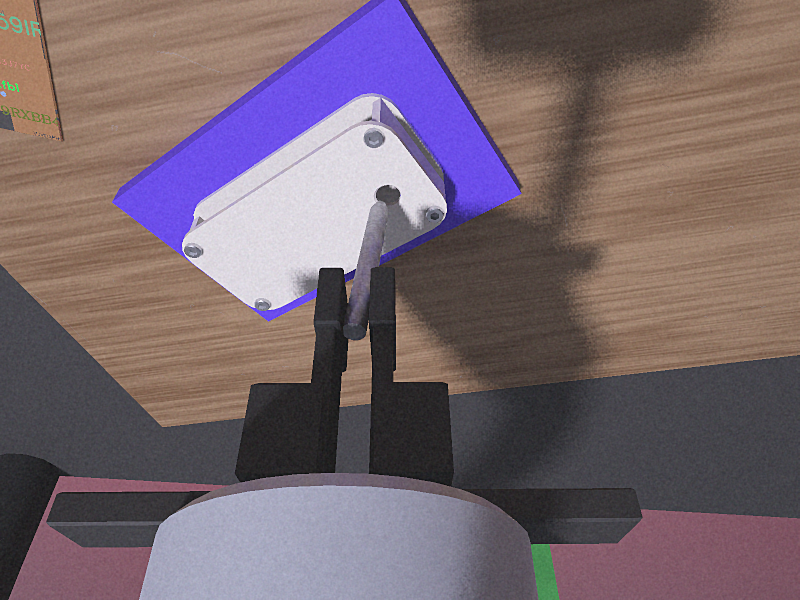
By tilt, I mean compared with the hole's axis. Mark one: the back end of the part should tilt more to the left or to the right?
right
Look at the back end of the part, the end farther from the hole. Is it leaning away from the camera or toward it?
Toward it
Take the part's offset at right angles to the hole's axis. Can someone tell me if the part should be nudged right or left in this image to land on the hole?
It should be nudged right.
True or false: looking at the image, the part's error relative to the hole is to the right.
False
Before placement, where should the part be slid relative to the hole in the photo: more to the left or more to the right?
It should be slid more to the right.
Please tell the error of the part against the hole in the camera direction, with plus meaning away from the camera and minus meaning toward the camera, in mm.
-1.4 mm
